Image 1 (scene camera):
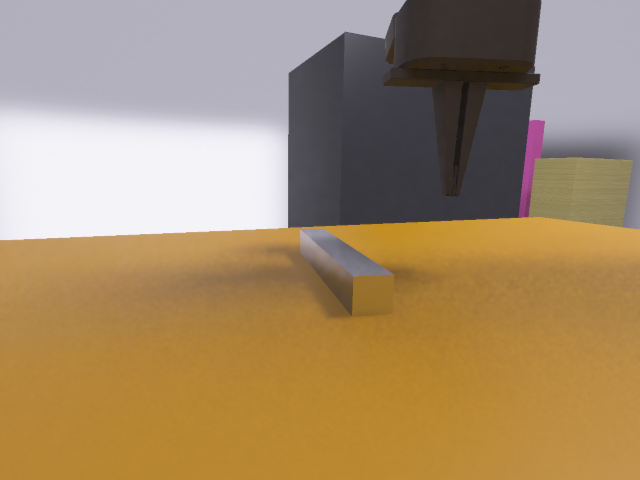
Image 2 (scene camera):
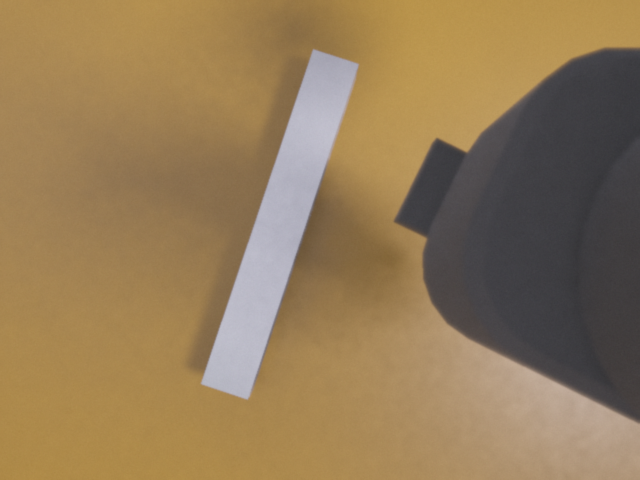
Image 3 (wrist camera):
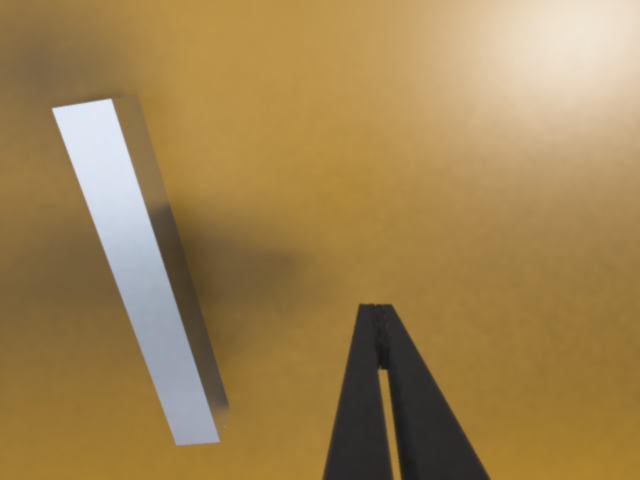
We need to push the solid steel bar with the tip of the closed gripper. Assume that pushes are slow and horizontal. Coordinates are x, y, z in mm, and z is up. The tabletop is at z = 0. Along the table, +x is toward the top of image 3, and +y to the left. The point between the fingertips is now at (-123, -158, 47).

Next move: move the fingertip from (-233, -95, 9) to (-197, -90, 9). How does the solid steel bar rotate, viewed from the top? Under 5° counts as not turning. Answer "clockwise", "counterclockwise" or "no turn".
no turn
